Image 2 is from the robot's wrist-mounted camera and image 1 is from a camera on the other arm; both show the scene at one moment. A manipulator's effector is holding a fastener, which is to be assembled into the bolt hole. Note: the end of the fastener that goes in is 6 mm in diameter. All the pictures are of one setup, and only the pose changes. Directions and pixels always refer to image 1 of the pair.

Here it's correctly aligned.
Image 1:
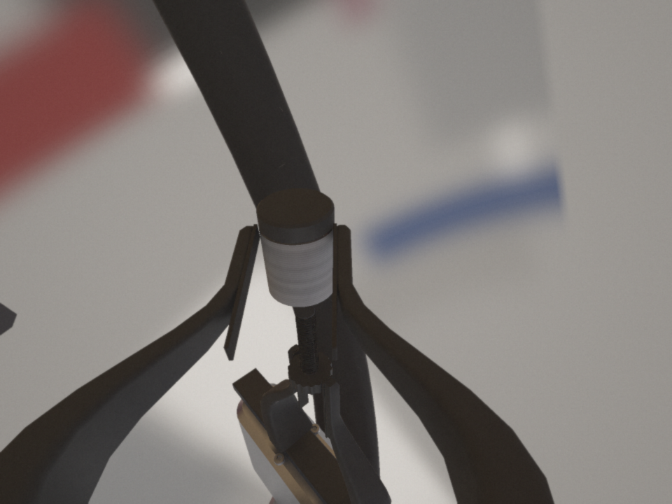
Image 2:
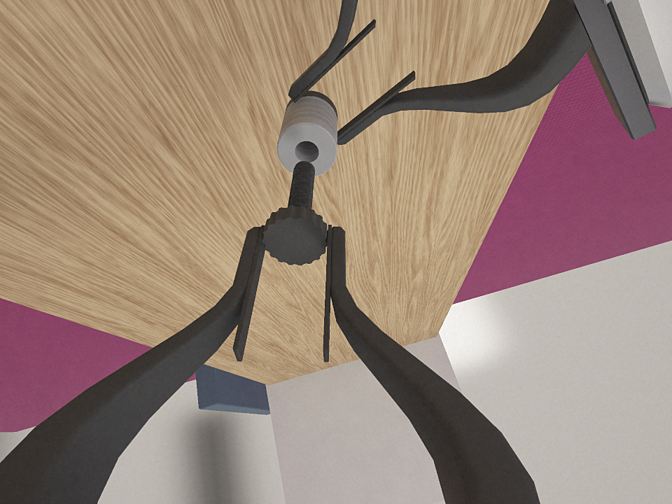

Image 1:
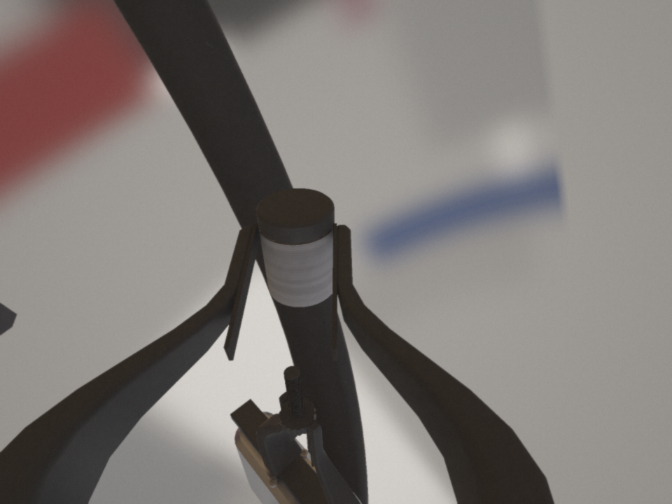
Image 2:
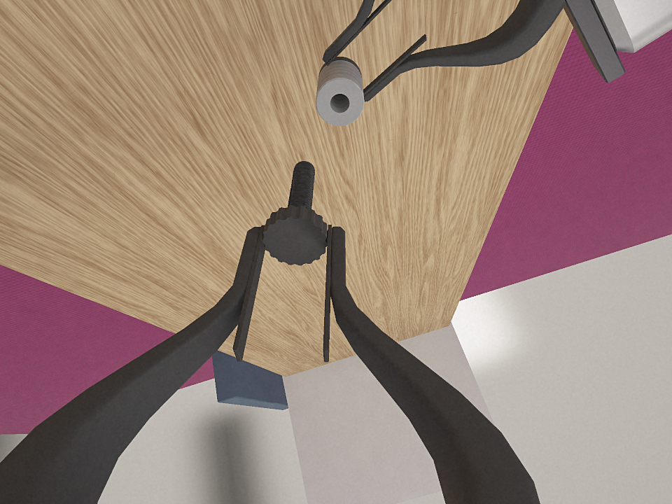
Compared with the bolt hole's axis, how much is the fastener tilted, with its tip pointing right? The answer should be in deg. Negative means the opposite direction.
0
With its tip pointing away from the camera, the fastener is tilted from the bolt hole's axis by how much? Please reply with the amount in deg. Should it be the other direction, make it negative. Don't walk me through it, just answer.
0
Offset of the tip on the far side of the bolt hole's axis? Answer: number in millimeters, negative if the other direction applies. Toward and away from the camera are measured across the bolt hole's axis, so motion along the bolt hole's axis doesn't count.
7.4
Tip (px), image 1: (291, 372)
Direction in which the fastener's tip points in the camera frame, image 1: [-0.02, -0.80, -0.60]
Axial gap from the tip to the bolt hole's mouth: 46.5 mm

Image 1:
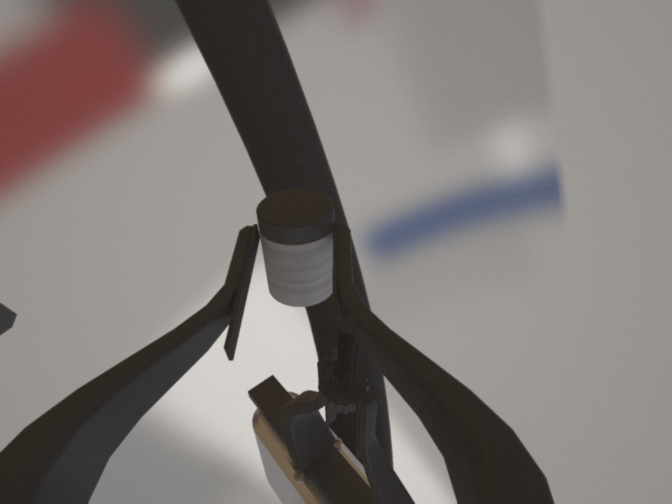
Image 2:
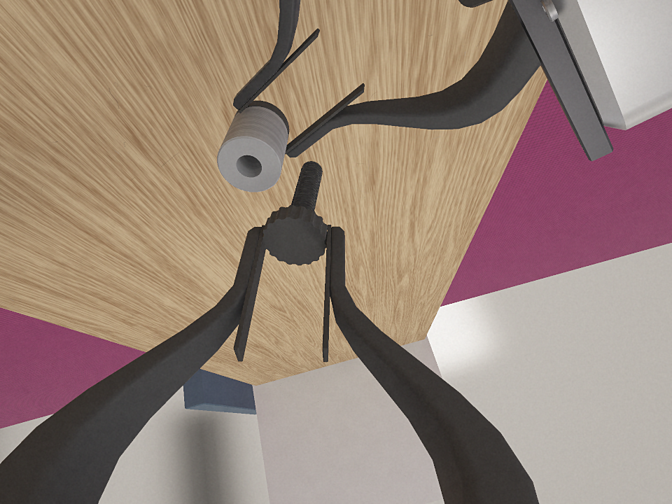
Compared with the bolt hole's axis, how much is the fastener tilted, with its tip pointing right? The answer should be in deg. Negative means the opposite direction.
3
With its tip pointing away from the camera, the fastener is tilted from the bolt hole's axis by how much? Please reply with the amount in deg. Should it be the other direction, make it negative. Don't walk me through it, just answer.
-3
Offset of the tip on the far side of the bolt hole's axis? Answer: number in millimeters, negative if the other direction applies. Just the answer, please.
-13.6
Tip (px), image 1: (348, 322)
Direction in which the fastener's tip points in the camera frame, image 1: [0.03, -0.77, -0.64]
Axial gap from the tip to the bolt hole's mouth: 1.1 mm

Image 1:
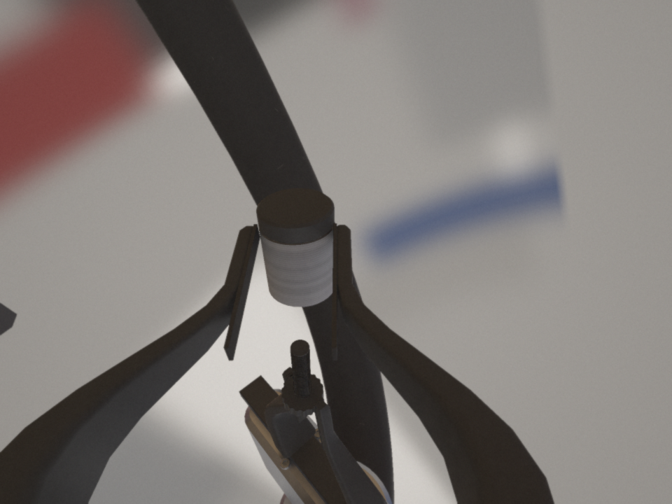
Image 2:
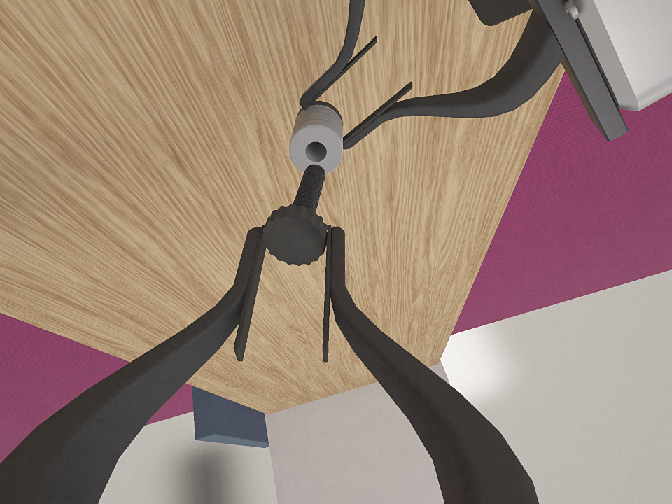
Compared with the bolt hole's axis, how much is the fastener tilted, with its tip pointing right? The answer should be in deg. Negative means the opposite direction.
2
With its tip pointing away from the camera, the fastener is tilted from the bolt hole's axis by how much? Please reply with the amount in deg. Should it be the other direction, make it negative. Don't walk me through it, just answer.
-6
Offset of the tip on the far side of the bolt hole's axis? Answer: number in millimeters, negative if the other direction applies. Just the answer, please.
-3.0
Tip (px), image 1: (299, 347)
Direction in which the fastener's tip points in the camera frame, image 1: [0.02, -0.73, -0.68]
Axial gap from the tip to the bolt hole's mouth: 21.6 mm

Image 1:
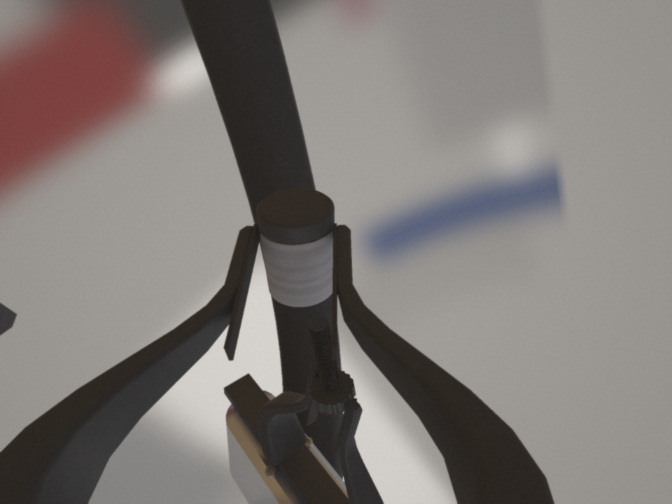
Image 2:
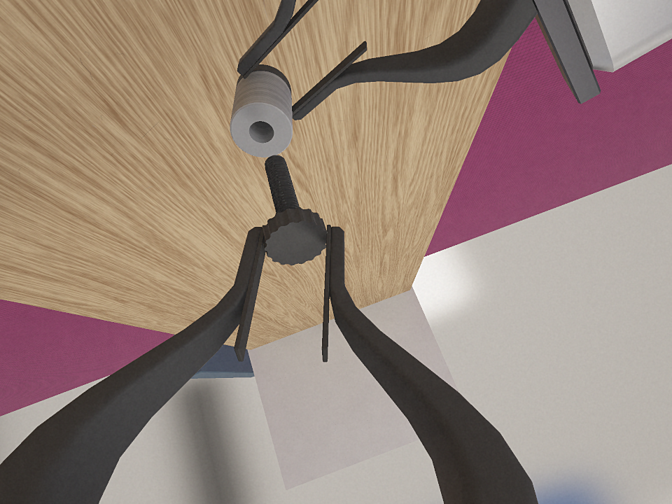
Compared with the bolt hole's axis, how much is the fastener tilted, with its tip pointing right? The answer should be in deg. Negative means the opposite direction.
-6
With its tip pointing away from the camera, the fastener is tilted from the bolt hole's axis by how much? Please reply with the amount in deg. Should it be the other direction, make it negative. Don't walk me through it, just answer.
8
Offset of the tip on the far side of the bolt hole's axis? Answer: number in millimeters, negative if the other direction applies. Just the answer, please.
-2.2
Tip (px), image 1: (318, 322)
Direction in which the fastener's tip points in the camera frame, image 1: [-0.14, -0.86, -0.49]
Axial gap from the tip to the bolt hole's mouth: 12.9 mm
